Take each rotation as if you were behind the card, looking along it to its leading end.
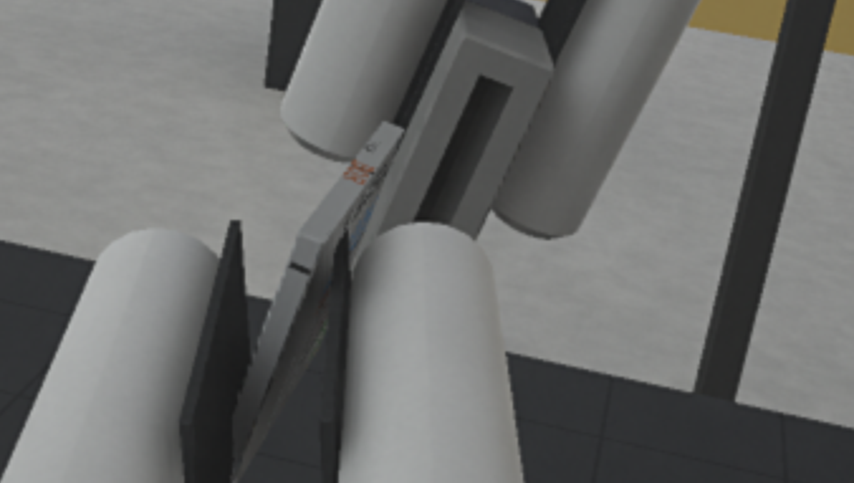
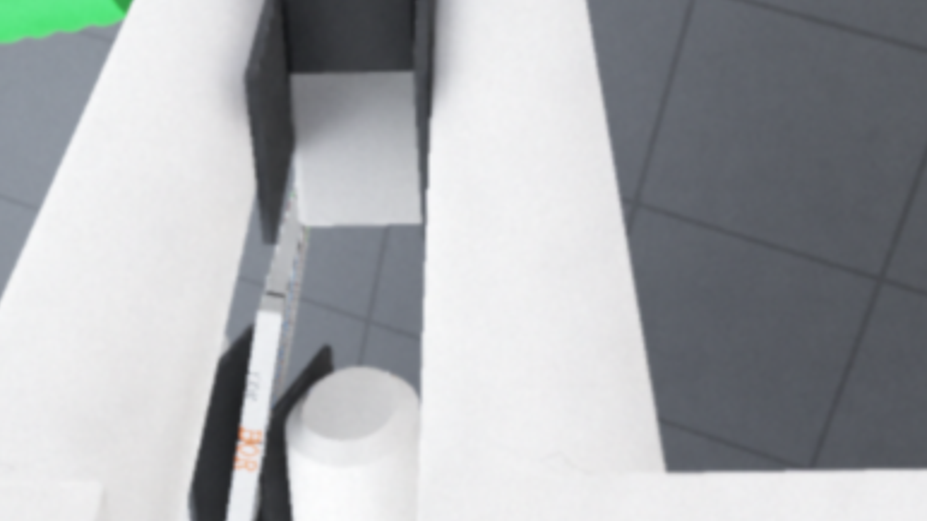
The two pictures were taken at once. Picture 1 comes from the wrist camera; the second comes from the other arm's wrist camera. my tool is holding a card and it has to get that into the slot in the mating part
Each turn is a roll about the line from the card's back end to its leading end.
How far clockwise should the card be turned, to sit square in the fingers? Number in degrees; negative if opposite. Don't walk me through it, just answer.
-22

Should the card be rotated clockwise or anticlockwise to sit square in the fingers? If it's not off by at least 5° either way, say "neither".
Anticlockwise
